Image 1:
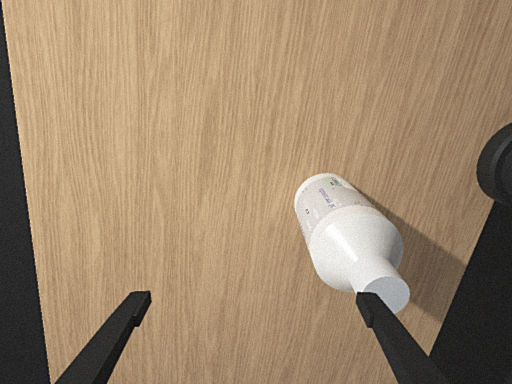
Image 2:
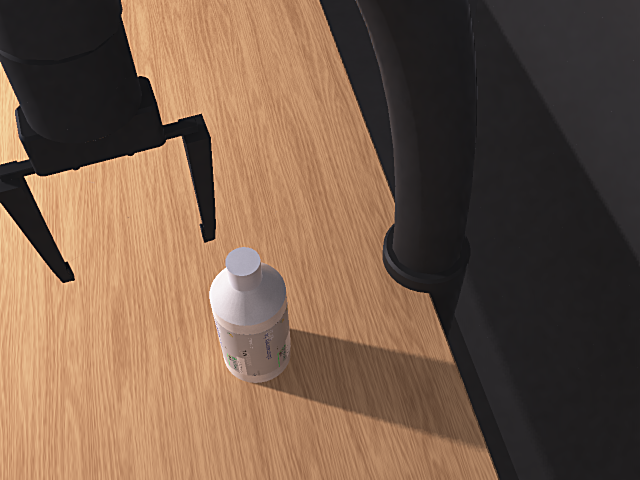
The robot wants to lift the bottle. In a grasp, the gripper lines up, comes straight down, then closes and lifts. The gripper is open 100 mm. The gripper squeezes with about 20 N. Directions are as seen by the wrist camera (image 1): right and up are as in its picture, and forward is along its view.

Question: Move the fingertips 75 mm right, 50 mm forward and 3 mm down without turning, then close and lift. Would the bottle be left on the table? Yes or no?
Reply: No
